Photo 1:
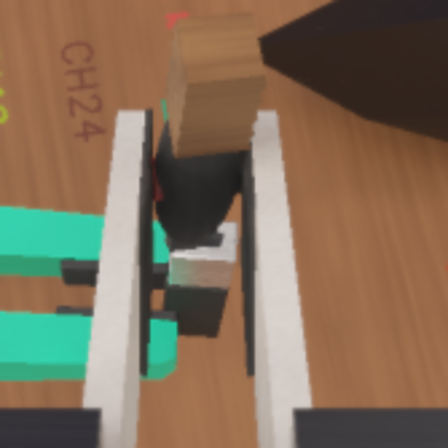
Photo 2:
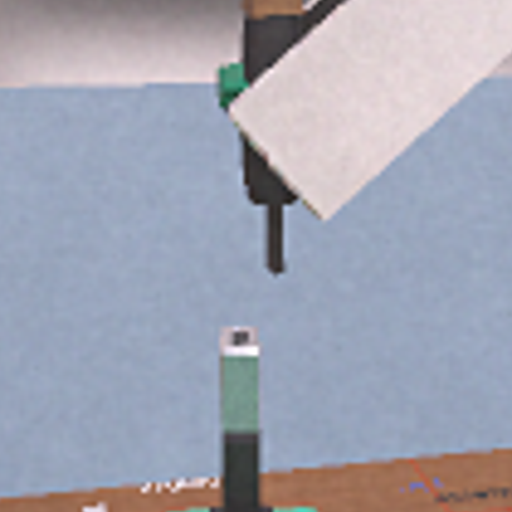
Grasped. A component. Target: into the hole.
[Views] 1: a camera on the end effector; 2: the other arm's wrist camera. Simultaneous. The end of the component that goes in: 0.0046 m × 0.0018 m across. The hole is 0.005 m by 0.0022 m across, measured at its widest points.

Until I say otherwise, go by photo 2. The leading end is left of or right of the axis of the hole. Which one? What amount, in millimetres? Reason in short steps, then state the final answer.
Leading end at (274, 269), hole at (240, 337)
Gap along the axis ≈ 10.1 mm
Pushed straight in, it lands at (275, 346)
Its miss has a component of 35.6 px right
Scale that way ≈ 7.33 px/mm
Offset = 35.6 / 7.33 = 4.9 mm
So: right, 4.9 mm

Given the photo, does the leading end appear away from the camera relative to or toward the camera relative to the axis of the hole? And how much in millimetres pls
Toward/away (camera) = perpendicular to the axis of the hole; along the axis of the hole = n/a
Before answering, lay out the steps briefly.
Photo 2: leading end at (274, 269), hole at (240, 337)
Photo 1: leading end at (183, 243), hole at (205, 238)
Let g be the gap along the axis, d the offset away from photo 2's camera, and s the offset to the right in photo 2
s ≈ 4.9 mm
In photo 2 it looks 8.2 mm out along the axis: 0.93 g + 0.37 d = 8.2
In photo 1 it looks -2.4 mm across the axis (right is positive): 0.99 d + 0.11 s = -2.4
Solving: g = 10.0 mm, d = -3.0 mm
So: toward, 3.0 mm

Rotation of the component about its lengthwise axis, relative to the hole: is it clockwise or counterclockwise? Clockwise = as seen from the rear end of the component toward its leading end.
counterclockwise

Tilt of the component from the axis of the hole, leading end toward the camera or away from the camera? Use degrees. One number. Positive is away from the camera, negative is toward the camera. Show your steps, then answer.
If it were straight, the component would be seen about 71° from end-on
It's seen about 72° from end-on
Its rear end leans 72 - 71 = 1° away from the camera, so its leading end points toward the camera
So: -1
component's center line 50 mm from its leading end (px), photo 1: (220, 49)
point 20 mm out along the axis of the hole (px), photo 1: (216, 175)
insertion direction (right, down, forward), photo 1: [-0.06, 0.53, 0.85]
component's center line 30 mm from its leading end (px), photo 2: (272, 44)
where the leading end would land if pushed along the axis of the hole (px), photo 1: (179, 272)
